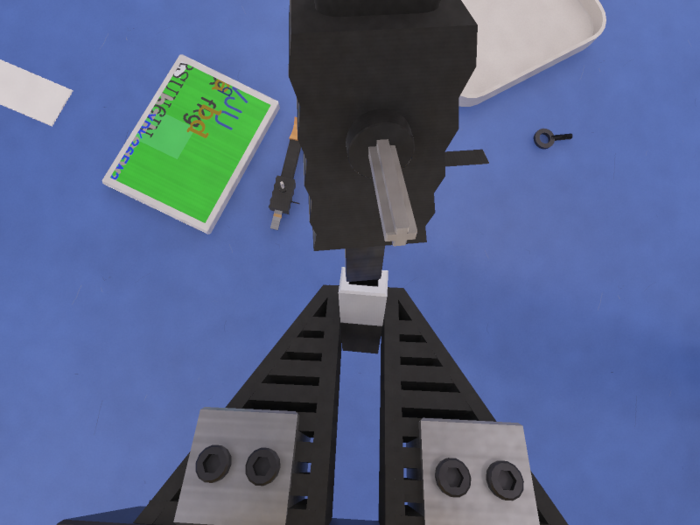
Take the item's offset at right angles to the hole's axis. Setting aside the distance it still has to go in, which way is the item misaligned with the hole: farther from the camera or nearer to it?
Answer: Nearer
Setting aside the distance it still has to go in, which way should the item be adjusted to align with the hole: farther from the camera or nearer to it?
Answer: Farther
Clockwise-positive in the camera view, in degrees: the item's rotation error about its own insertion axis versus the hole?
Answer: -11°
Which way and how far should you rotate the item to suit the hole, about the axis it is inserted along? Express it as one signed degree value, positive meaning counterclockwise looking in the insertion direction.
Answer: -11°
